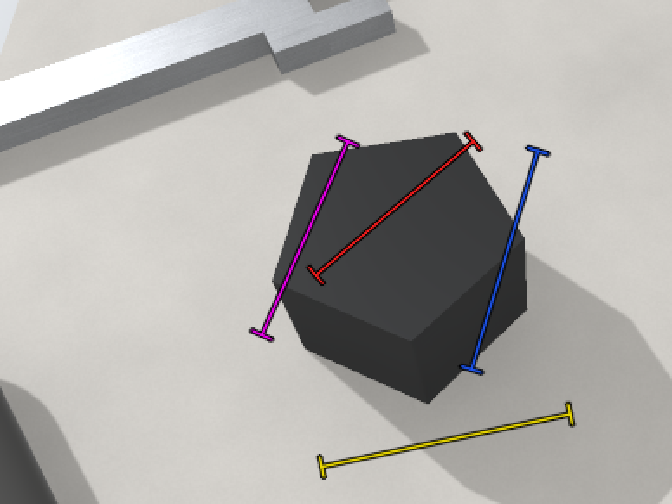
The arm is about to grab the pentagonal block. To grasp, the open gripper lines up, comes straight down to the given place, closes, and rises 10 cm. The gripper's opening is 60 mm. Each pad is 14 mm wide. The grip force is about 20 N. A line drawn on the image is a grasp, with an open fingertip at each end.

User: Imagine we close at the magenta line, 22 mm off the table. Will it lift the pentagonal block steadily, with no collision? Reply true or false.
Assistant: true
